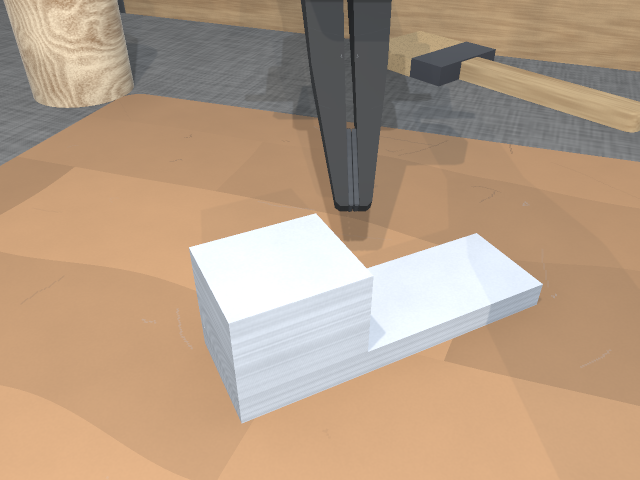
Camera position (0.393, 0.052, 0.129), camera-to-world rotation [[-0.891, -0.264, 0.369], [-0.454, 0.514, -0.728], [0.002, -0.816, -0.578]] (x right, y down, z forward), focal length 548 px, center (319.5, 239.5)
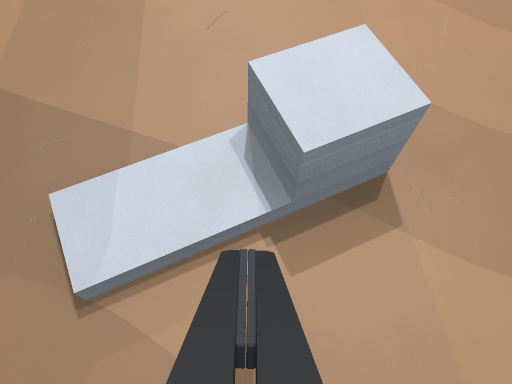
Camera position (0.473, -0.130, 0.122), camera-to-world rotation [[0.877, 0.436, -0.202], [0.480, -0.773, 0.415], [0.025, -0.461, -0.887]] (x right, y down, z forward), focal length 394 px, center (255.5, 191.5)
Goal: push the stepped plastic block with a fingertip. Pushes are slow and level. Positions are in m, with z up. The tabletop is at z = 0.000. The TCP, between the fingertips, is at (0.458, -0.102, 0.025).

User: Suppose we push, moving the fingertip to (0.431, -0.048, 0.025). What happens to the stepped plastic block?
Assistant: It slides, and turns clockwise by about 5° (seen from above).
